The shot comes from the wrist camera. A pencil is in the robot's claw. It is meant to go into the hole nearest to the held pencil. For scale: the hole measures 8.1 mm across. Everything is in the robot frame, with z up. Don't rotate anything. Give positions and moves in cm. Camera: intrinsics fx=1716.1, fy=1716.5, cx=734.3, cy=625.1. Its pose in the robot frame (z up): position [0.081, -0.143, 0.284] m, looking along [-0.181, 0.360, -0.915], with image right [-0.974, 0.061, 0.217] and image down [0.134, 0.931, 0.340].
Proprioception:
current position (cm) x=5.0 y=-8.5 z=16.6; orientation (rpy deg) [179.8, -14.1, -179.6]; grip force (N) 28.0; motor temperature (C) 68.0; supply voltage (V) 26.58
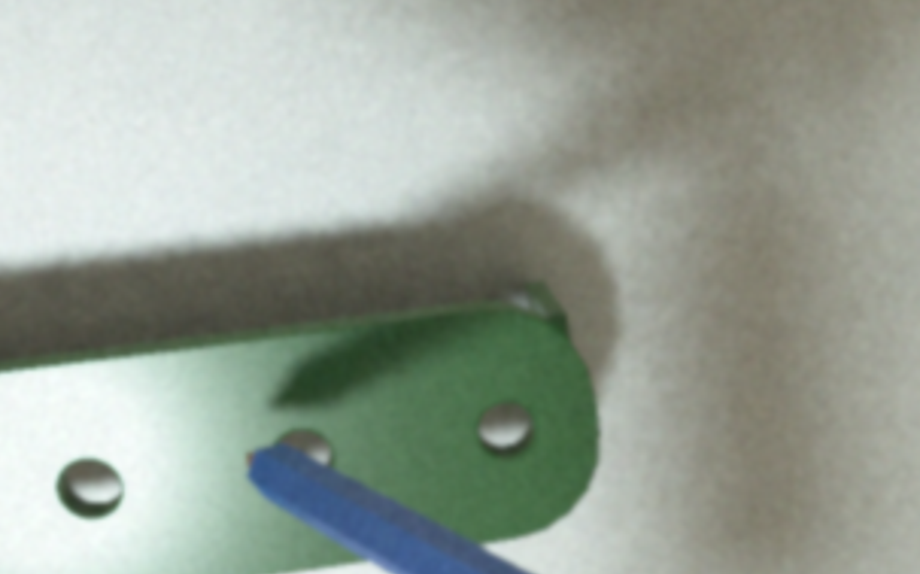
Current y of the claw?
-8.5
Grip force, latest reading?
28.0 N
